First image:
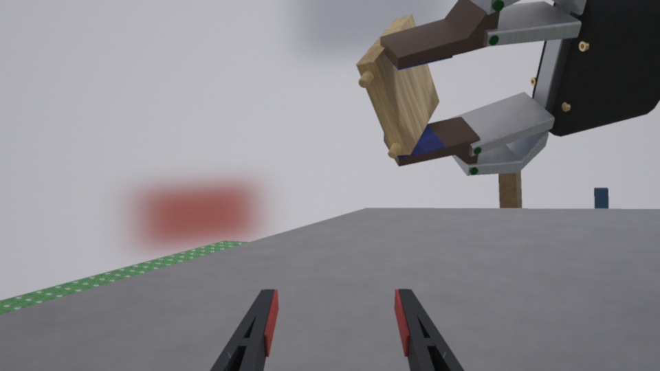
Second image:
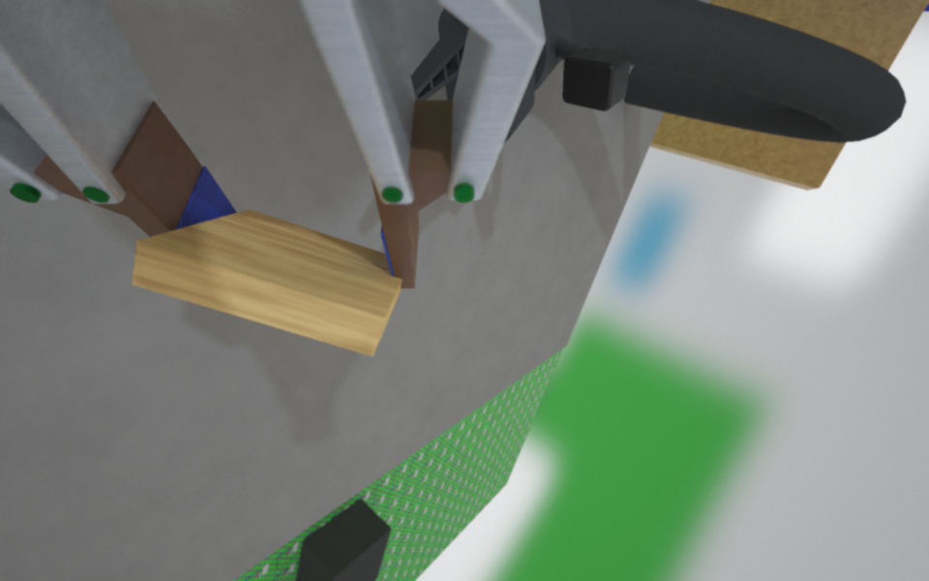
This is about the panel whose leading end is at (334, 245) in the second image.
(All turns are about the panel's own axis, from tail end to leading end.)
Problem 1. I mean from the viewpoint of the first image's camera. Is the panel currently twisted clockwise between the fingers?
no
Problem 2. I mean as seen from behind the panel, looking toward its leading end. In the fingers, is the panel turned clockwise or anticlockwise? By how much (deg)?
19° clockwise
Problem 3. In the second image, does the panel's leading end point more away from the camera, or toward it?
away
